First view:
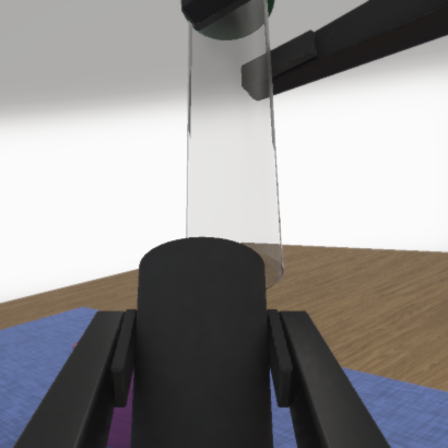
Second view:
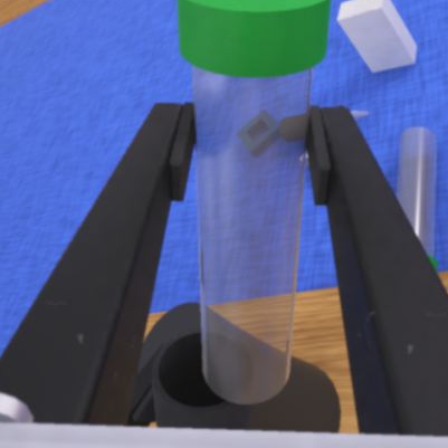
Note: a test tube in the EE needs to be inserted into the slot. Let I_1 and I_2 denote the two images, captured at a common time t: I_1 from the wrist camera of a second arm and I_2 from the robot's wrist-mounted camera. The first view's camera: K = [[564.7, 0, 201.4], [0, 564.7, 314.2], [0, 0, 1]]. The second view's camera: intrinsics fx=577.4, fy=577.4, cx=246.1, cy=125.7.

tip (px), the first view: (234, 278)
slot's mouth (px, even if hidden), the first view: (201, 267)
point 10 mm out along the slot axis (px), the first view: (201, 226)
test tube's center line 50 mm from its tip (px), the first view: (230, 104)
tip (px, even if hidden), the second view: (246, 367)
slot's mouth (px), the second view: (202, 367)
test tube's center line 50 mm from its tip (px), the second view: (249, 211)
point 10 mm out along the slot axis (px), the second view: (202, 340)
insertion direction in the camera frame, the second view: [-0.02, 0.87, 0.49]
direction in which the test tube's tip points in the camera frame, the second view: [-0.01, 0.87, 0.49]
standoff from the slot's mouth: 0.18 cm
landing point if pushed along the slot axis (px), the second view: (246, 372)
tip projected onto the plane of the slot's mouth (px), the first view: (234, 285)
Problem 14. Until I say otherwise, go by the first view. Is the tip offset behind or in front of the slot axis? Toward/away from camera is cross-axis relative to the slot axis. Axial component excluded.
behind
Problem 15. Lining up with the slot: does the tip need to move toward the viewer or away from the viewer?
toward
